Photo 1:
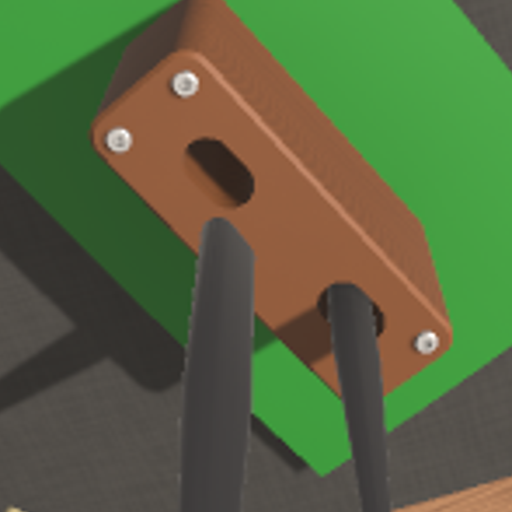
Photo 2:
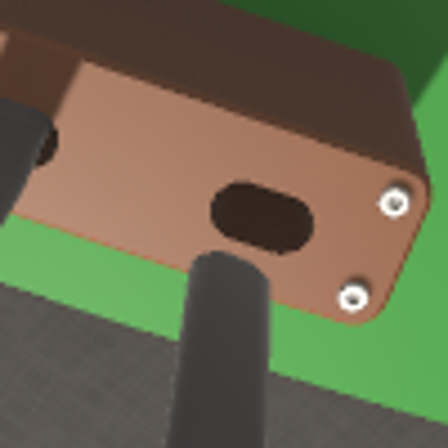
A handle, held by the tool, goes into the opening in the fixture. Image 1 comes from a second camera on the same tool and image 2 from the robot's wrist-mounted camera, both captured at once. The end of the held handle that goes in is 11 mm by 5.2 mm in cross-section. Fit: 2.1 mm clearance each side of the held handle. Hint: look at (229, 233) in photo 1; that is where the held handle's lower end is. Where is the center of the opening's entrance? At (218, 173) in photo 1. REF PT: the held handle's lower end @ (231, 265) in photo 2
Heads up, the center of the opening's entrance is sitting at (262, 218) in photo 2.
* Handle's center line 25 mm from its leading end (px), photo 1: (223, 309)
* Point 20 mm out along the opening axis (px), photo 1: (212, 220)
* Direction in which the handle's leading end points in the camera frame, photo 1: [0.00, -0.31, 0.95]
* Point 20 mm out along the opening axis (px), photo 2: (260, 282)
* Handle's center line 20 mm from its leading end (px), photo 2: (225, 340)
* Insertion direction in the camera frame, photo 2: [0.01, -0.30, 0.95]
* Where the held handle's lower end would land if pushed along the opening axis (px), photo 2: (235, 208)
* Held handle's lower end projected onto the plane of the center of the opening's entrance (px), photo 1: (232, 190)
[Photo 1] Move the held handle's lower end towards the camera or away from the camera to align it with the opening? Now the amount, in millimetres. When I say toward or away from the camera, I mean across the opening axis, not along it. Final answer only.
Towards, 2.9 mm
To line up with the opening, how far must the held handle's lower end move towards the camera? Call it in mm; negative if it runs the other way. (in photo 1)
2.9
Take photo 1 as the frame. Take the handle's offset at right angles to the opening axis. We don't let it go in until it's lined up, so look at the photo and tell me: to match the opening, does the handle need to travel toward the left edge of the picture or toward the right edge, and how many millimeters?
Toward the left edge, 2.9 mm
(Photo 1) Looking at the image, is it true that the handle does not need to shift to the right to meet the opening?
Yes
